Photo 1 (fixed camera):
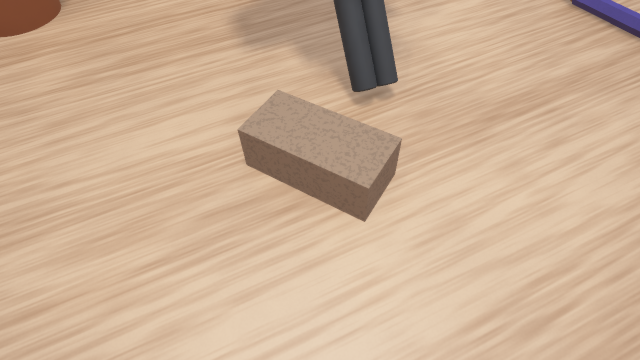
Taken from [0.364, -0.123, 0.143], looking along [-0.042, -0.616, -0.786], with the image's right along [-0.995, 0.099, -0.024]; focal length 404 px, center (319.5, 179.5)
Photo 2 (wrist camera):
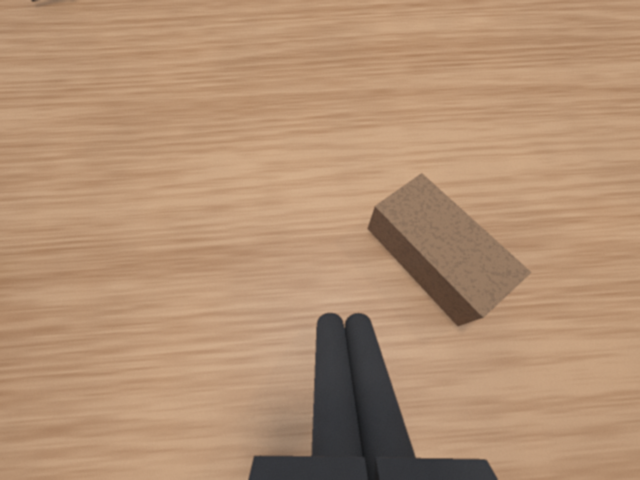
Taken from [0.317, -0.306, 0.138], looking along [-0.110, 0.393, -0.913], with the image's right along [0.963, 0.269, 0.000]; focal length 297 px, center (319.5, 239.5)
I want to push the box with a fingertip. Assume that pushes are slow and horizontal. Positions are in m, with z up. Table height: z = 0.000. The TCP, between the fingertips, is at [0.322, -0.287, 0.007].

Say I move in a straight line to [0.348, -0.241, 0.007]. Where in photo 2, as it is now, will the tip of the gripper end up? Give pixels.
[419, 248]

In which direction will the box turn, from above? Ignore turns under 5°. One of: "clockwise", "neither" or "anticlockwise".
clockwise
